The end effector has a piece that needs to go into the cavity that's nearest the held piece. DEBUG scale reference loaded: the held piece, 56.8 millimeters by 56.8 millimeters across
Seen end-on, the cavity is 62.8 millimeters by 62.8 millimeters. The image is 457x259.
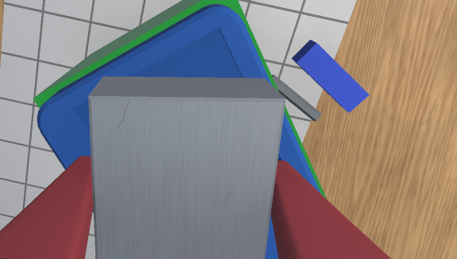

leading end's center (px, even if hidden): [179, 152]
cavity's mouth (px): [180, 140]
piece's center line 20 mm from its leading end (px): [181, 172]
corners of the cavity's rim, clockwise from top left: [73, 108], [219, 27], [287, 172], [149, 231]
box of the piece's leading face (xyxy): [106, 78, 261, 218]
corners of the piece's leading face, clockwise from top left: [106, 78], [261, 80], [246, 218], [110, 213]
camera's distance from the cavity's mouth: 17.6 cm
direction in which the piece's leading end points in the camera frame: [0.07, -0.39, 0.92]
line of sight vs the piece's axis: 20 degrees
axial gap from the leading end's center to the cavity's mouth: 8.4 mm
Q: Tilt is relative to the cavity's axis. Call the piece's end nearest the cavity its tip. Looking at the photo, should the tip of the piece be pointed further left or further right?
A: It should be pointed further right.
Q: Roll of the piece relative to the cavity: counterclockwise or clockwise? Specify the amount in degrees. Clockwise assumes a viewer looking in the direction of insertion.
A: 29 degrees clockwise
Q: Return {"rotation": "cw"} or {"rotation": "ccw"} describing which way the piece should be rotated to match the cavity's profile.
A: {"rotation": "ccw"}
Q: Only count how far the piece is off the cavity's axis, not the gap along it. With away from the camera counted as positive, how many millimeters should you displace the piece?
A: -1.7 mm
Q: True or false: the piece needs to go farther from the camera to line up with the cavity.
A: False
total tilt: 2 degrees
